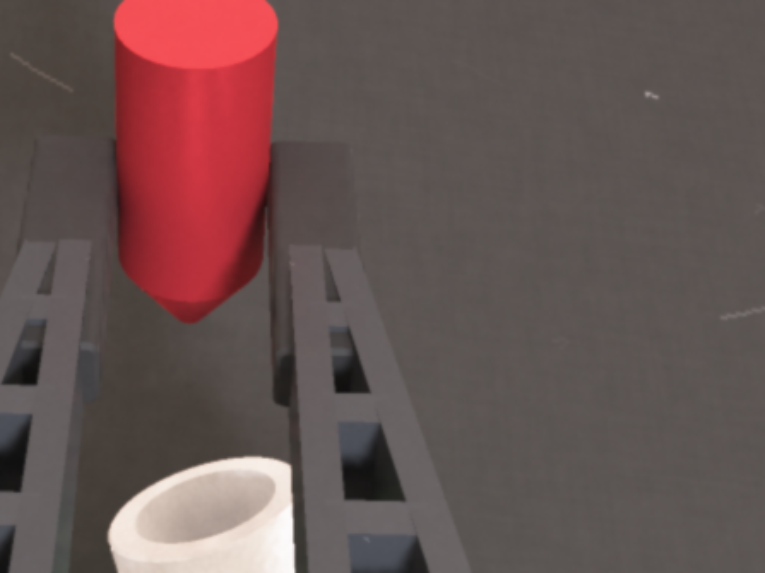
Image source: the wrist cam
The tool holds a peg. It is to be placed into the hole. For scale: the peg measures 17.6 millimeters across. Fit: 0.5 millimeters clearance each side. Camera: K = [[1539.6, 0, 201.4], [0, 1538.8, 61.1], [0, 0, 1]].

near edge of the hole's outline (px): (213, 536)
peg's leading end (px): (189, 313)
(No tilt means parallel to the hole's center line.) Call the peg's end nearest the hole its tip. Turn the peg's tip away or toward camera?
toward
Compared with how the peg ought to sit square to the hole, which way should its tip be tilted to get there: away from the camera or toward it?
Toward it
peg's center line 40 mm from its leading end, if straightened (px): (99, 5)
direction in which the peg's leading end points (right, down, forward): [-0.02, 0.82, 0.58]
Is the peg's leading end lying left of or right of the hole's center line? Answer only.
right
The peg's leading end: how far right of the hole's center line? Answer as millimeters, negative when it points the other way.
+4.9
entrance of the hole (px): (204, 504)
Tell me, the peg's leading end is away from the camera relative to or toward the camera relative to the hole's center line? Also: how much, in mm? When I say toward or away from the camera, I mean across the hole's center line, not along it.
away, 0.4 mm
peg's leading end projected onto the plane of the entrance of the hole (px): (241, 492)
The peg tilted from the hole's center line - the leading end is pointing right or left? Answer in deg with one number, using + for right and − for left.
-12
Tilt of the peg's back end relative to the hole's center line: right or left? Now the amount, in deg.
right, 12°
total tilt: 31°
